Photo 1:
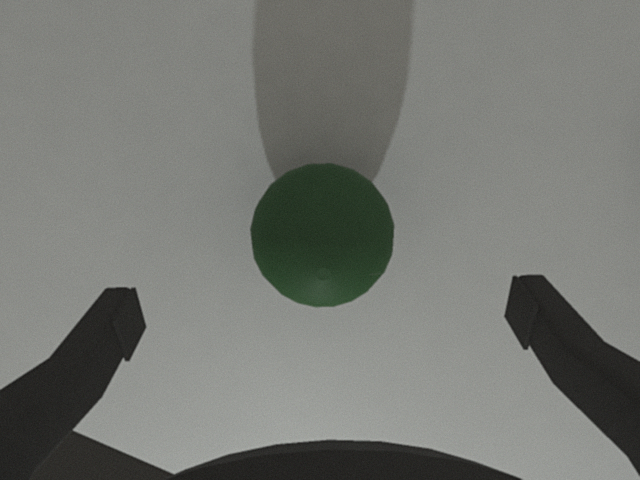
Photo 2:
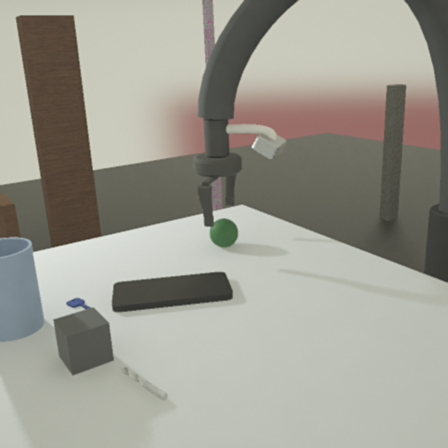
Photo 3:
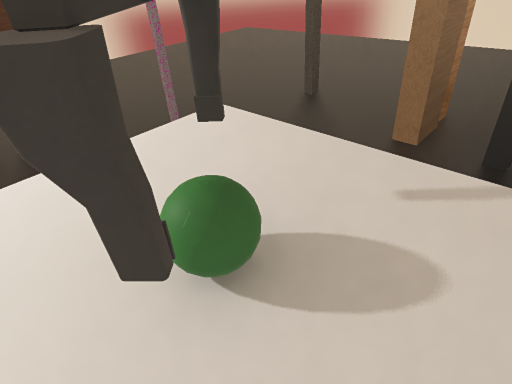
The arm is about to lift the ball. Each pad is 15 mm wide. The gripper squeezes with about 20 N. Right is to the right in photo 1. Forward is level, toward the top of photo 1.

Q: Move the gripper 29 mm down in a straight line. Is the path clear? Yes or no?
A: Yes
